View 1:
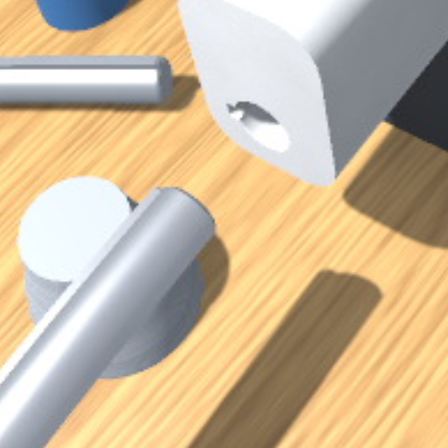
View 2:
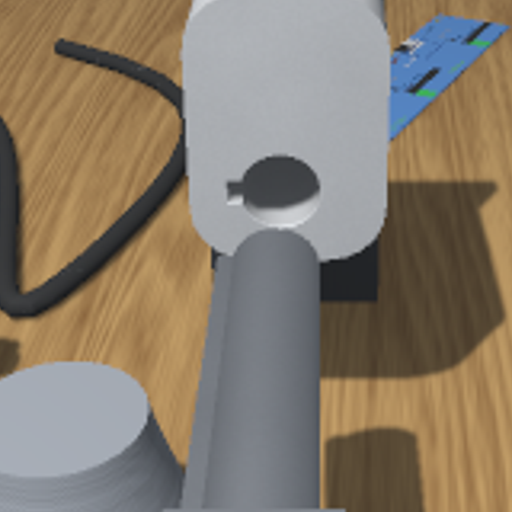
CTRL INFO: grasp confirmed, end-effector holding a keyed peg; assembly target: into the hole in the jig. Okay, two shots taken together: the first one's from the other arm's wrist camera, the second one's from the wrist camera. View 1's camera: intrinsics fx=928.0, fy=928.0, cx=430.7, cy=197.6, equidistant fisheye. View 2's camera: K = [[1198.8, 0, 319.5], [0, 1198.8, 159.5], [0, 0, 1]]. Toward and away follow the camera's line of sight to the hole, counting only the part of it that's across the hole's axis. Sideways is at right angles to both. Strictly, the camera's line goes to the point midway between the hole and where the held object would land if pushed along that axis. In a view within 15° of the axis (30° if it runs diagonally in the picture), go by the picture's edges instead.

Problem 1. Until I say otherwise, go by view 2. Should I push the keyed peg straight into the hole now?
Yes. It's lined up and straight, so guide it straight in.
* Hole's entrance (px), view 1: (261, 126)
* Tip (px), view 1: (192, 207)
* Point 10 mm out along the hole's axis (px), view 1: (234, 157)
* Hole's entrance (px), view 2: (280, 192)
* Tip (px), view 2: (276, 263)
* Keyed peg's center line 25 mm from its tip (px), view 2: (270, 351)
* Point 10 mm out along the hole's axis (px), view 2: (278, 218)
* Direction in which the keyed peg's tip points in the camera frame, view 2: [0.00, -0.45, 0.89]
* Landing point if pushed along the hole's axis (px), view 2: (280, 192)
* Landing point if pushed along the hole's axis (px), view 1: (261, 126)
